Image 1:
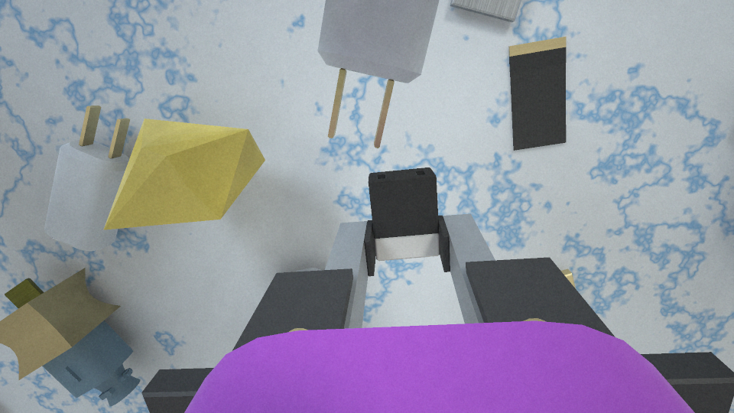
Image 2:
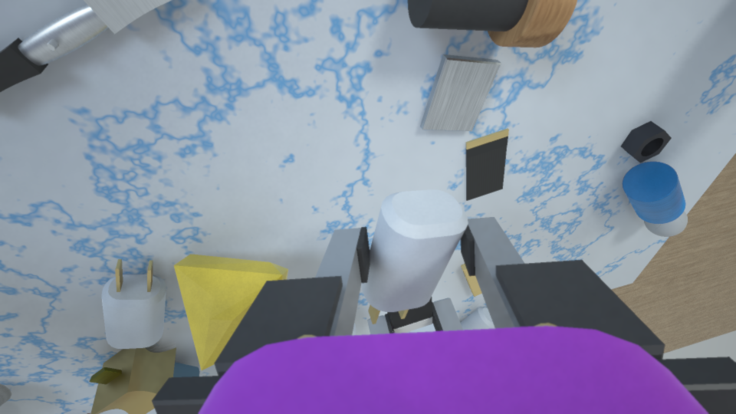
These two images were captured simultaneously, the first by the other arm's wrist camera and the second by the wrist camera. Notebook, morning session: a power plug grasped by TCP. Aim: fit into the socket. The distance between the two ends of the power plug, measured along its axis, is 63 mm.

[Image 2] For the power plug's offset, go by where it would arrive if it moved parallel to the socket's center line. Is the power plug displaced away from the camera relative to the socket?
No
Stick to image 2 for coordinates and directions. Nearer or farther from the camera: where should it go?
farther
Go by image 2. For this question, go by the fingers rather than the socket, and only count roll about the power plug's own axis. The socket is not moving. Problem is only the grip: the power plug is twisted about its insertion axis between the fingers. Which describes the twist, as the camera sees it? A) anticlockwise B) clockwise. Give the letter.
A
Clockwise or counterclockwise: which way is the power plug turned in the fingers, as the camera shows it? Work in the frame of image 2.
counterclockwise
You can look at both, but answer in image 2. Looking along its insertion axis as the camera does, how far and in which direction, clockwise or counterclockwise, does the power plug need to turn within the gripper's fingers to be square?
It needs to turn 18° clockwise in the fingers.
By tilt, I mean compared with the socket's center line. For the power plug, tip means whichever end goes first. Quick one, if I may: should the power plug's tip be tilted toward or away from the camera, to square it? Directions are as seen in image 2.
Away
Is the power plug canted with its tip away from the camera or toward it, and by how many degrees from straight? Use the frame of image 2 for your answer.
Tip toward the camera, 2°
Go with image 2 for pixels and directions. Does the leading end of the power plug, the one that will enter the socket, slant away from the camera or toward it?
toward
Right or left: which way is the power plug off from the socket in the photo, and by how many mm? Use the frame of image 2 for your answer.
Left, 11 mm
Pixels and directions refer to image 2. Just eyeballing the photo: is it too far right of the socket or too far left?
It's too far left.
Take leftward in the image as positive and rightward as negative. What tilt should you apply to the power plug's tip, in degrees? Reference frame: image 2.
-18°
